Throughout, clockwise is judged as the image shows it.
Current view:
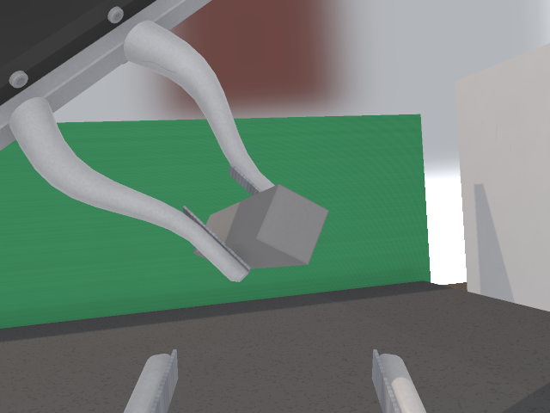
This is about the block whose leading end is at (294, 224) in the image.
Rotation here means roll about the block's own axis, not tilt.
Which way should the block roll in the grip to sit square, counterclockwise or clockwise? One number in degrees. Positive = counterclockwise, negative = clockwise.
-22.6
